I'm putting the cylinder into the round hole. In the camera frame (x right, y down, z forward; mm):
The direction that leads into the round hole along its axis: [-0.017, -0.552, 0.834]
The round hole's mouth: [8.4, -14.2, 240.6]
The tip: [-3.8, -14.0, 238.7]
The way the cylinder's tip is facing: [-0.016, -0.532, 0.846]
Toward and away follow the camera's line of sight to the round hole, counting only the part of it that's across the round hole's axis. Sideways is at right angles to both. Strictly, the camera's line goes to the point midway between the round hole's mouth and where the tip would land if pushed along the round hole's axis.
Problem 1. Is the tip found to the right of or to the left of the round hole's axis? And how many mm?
12 mm left
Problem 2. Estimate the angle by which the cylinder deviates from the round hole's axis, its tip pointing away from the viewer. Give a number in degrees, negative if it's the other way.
+1
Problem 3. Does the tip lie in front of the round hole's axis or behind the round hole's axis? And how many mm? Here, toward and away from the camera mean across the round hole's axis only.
1 mm in front
